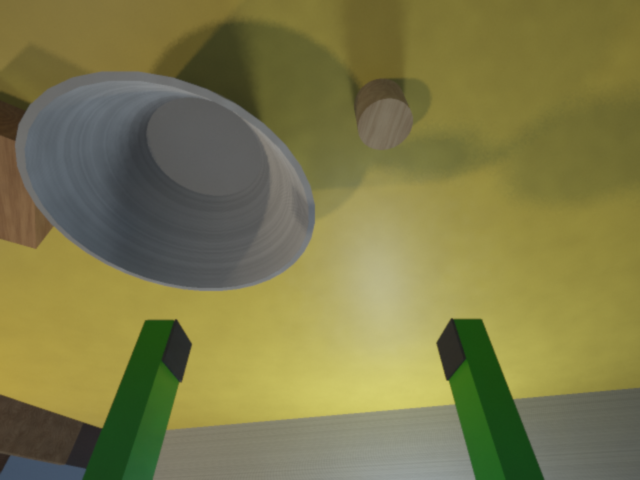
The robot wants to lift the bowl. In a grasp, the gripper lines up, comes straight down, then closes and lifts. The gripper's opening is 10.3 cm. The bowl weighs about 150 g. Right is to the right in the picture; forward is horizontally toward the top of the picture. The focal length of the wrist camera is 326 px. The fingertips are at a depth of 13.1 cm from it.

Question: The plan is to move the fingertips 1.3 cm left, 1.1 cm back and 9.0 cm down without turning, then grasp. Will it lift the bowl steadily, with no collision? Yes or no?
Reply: No
